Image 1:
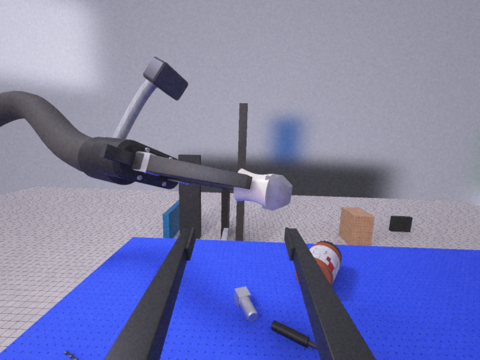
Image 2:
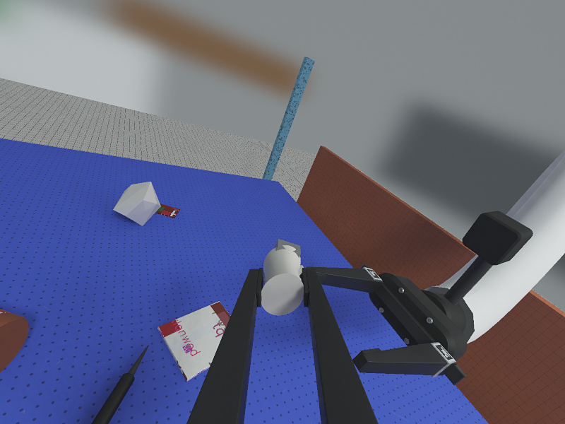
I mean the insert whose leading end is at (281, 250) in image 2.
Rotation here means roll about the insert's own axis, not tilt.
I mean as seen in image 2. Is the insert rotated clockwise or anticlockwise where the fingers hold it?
Clockwise
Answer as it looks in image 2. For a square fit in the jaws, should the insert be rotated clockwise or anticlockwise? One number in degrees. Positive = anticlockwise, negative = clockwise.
+20.0
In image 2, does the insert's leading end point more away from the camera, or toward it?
Away
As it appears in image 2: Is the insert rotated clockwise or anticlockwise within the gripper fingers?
Clockwise
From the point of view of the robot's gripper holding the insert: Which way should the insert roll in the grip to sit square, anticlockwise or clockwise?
Anticlockwise
